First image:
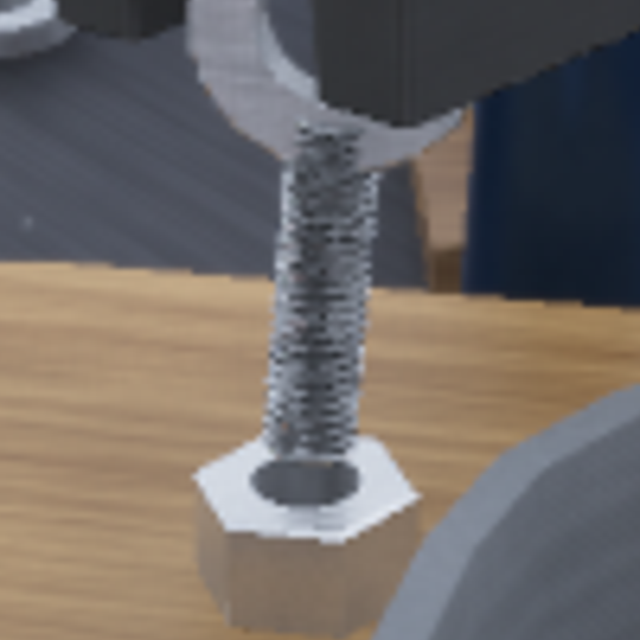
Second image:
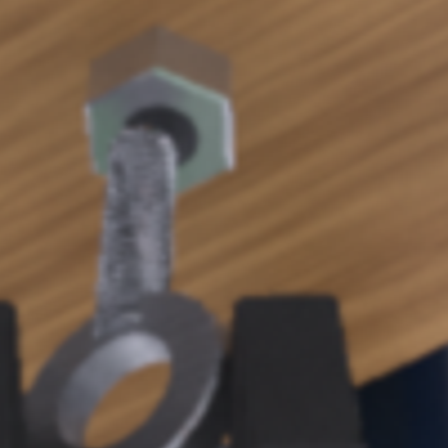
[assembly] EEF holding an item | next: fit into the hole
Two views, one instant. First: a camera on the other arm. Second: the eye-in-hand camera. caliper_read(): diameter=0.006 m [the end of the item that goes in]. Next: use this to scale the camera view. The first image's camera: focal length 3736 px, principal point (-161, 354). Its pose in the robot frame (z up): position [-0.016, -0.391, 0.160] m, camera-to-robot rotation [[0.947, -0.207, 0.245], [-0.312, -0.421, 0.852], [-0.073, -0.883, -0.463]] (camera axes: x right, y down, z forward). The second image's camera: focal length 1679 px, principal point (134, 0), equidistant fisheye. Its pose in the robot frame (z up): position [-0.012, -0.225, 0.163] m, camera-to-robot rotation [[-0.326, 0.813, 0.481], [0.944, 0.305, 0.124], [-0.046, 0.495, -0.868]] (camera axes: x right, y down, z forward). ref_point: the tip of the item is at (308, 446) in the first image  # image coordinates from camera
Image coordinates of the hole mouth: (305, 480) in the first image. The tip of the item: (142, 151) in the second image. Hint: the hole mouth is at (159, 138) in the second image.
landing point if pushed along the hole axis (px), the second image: (144, 129)
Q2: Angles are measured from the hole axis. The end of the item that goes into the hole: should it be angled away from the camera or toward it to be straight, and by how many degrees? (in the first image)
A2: Away from the camera, 5°
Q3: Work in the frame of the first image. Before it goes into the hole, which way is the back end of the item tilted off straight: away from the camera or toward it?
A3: The back end is tilted 5° away from the camera.
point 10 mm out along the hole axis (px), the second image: (155, 205)
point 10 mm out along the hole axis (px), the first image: (303, 341)
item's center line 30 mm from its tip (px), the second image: (125, 419)
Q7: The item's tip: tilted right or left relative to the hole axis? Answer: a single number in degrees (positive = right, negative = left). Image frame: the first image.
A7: -5
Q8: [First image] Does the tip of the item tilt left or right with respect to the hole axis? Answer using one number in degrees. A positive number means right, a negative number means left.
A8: -5
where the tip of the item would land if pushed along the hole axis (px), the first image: (309, 493)
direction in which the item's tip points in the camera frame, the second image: [0.04, -0.60, 0.80]
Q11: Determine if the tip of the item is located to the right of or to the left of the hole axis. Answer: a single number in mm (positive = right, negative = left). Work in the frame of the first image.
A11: +0.2
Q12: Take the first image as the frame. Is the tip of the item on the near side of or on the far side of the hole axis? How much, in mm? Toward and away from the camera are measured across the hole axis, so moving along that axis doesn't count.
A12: near side, 1.7 mm
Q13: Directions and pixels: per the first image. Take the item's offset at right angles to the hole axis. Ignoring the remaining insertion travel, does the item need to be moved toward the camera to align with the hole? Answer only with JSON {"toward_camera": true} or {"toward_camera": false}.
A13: {"toward_camera": false}
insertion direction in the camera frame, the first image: [0.07, 0.88, 0.46]
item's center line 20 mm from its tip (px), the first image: (333, 148)
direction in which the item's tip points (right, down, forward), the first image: [-0.02, 0.92, 0.40]
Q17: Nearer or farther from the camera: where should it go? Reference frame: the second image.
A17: farther
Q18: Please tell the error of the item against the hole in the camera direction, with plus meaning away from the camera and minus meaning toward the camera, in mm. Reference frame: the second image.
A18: -0.9 mm
